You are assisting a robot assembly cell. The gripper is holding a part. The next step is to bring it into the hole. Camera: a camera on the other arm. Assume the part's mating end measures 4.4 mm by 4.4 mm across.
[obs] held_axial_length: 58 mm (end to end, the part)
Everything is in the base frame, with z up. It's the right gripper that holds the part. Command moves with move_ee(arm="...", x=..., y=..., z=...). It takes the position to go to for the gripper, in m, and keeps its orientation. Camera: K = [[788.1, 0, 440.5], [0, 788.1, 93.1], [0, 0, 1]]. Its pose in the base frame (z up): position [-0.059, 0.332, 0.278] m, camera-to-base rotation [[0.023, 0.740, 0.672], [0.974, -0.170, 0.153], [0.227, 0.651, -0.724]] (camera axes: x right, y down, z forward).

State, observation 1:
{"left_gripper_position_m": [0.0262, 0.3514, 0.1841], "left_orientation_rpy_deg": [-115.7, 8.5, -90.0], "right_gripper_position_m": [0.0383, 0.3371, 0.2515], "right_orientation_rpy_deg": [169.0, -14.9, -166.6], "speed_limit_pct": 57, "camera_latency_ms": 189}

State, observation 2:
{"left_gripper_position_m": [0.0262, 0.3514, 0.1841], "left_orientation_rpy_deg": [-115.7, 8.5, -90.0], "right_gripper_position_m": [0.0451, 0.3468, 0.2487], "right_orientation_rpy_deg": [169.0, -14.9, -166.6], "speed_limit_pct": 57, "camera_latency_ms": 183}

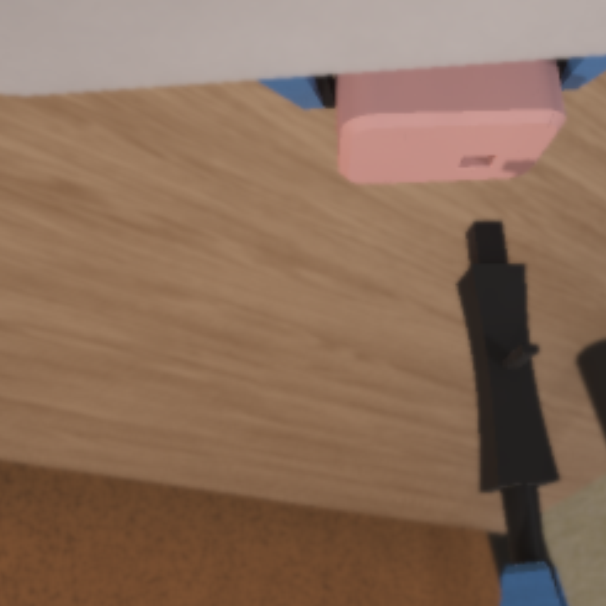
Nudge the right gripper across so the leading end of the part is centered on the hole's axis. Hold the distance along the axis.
move_ee(arm="right", x=0.0472, y=0.3472, z=0.2479)
